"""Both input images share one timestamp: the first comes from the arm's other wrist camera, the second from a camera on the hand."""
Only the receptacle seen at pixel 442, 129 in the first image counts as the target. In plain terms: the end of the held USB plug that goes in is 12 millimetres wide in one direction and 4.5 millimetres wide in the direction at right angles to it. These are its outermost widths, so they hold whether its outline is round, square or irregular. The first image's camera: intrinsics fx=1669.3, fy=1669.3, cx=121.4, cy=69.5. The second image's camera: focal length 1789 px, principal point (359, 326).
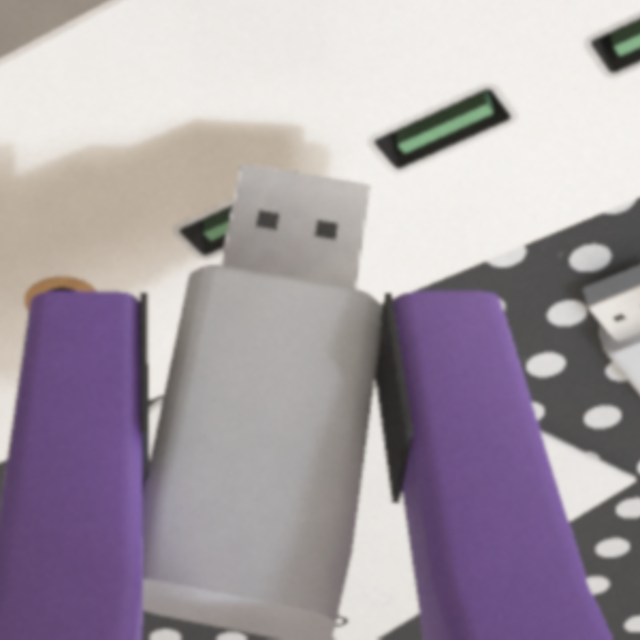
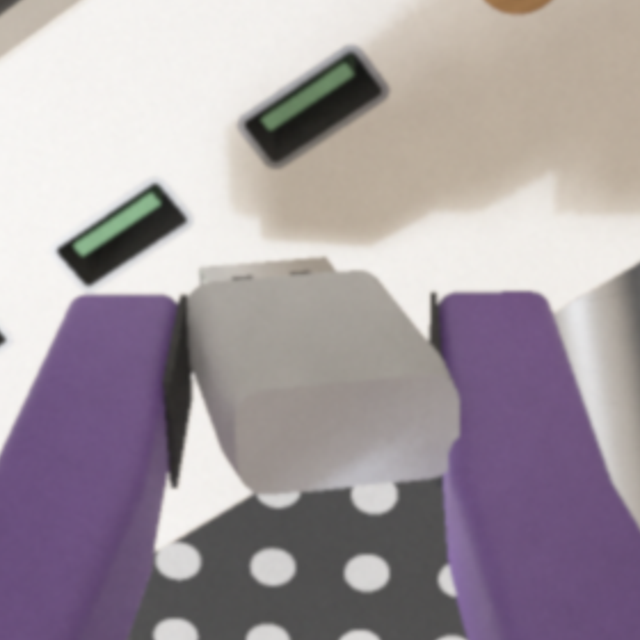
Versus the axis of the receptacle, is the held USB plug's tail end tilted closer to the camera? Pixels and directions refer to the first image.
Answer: No

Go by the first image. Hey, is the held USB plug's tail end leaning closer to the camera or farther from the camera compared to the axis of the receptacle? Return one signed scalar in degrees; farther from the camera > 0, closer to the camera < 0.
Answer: +9

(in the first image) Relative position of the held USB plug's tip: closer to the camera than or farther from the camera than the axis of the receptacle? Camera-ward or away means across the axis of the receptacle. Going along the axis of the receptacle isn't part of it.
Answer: Closer

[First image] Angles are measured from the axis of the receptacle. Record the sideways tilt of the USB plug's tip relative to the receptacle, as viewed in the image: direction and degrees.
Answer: Right, 14°

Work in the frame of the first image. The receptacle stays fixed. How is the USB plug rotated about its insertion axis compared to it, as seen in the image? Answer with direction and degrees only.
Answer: clockwise 35 degrees

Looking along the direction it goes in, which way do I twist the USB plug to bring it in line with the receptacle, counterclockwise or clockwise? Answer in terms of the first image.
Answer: Twist it 35° counterclockwise.
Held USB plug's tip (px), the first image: (304, 185)
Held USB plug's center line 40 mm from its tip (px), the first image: (232, 609)
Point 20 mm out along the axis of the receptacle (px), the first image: (474, 289)
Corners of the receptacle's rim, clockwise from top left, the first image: (371, 140), (489, 85), (513, 118), (396, 170)
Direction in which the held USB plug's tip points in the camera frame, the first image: [0.20, -0.79, 0.58]
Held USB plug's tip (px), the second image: (264, 284)
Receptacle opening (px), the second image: (121, 235)
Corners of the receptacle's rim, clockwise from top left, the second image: (53, 249), (156, 180), (190, 220), (87, 288)
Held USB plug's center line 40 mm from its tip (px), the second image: (348, 433)
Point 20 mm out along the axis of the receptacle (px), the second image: (93, 336)
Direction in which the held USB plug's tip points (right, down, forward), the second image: [-0.20, -0.29, 0.94]
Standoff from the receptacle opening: 8 mm
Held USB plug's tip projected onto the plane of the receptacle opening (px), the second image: (268, 244)
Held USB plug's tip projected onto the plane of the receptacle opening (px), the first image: (297, 121)
